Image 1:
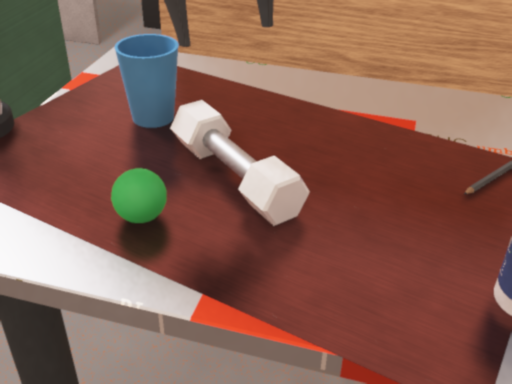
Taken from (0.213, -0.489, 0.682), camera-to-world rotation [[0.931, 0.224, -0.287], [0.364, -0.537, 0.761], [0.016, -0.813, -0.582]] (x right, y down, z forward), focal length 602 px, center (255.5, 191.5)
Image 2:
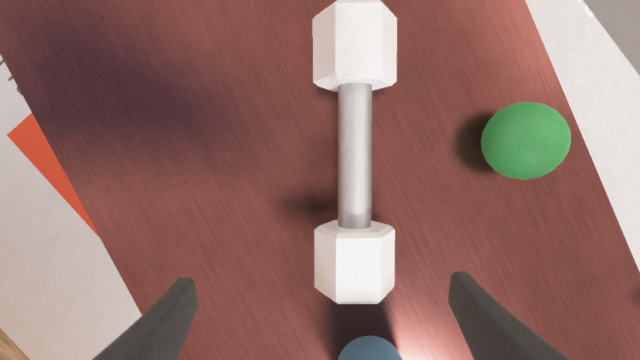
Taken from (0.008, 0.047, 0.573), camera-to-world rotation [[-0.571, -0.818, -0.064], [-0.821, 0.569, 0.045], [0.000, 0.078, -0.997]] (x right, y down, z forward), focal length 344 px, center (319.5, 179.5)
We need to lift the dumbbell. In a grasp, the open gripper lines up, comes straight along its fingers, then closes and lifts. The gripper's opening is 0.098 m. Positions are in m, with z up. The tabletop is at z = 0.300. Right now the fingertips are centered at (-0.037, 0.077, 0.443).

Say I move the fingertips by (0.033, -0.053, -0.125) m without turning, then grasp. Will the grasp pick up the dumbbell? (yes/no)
yes

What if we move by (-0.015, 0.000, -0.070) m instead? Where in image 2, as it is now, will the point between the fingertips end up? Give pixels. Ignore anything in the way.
(336, 263)

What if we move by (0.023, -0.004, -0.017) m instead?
(298, 227)

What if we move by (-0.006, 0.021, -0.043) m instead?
(295, 287)
